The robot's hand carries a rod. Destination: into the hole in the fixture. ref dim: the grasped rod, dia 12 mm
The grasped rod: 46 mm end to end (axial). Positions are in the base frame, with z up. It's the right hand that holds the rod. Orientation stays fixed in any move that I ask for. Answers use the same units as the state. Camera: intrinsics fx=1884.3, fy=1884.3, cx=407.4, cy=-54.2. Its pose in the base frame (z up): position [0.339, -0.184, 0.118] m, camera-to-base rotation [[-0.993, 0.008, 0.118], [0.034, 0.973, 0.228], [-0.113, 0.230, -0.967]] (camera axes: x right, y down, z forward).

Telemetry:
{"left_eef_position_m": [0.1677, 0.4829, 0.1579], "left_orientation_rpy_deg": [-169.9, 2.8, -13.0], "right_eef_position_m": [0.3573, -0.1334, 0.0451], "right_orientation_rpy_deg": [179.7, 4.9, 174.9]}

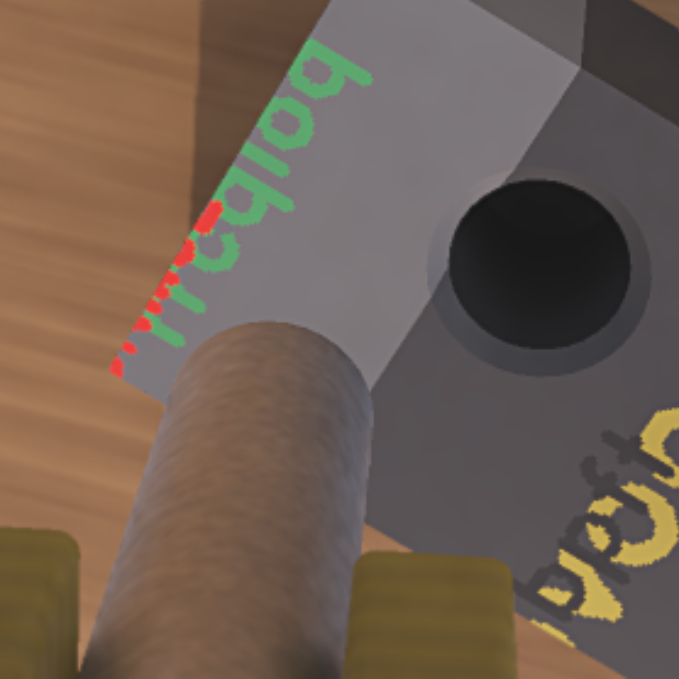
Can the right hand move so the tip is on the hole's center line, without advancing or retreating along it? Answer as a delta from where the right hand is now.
[-0.0143, 0.0015, 0.0000]
